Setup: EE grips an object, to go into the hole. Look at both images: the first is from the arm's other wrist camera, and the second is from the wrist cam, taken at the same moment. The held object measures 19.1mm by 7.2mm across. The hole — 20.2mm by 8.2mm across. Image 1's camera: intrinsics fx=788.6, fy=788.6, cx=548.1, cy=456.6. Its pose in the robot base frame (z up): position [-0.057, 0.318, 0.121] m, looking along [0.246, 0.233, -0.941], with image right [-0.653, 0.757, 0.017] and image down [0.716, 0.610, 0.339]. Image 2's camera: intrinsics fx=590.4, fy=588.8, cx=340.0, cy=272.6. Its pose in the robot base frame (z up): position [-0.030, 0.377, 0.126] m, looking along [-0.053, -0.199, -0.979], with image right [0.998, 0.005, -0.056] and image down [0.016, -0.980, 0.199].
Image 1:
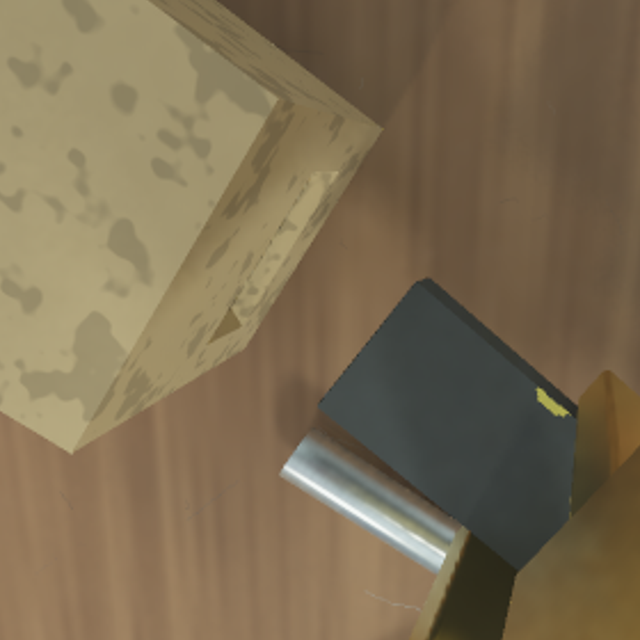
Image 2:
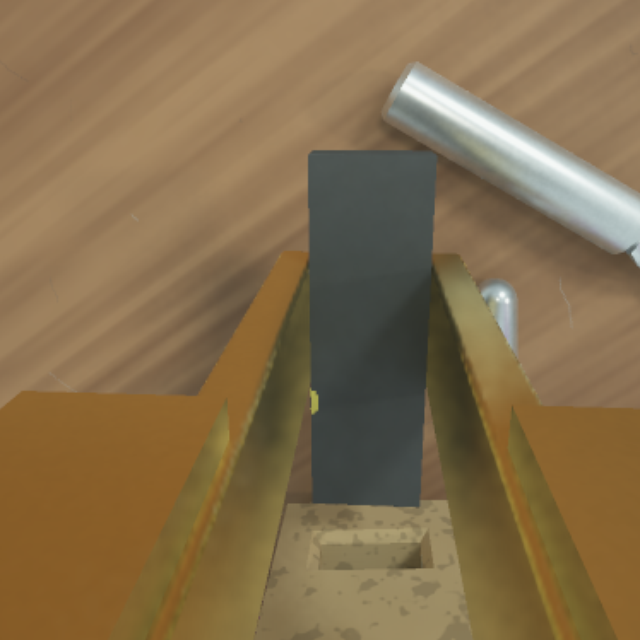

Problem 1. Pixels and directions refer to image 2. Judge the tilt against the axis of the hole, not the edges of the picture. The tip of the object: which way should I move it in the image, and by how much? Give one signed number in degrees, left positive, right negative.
-4°

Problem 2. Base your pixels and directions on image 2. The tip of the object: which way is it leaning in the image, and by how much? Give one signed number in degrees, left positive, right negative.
4°

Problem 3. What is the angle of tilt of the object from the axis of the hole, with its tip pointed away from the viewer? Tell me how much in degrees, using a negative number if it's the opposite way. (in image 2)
5

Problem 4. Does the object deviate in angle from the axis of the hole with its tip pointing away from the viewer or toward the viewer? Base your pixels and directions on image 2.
Away

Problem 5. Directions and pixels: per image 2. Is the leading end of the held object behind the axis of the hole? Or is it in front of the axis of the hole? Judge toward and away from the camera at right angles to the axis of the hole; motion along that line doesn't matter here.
In front

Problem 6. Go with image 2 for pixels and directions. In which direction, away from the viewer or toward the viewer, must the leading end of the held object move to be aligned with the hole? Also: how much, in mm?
Away, 5 mm

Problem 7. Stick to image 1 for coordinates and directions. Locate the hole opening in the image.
[274, 256]

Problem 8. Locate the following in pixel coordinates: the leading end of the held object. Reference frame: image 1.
[372, 340]

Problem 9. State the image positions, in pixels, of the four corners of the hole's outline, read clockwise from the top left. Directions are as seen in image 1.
[308, 185], [327, 184], [244, 317], [220, 329]

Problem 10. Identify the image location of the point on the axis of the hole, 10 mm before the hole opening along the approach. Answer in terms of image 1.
[345, 305]

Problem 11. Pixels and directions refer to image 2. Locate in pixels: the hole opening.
[369, 548]

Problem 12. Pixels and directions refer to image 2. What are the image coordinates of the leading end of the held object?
[366, 493]

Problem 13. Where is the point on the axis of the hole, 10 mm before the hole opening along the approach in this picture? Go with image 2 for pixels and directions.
[367, 502]

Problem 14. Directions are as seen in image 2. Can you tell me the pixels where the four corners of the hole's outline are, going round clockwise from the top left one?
[320, 536], [419, 534], [422, 561], [316, 563]

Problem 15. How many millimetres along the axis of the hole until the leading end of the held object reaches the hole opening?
15 mm

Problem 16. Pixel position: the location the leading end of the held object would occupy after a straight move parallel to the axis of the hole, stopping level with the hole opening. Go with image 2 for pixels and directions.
[370, 566]

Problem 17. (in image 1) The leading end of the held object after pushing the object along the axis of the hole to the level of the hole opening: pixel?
[260, 261]

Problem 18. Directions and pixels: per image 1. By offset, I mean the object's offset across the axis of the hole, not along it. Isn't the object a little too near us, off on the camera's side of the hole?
Yes

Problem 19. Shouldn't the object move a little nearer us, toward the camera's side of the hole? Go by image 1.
No
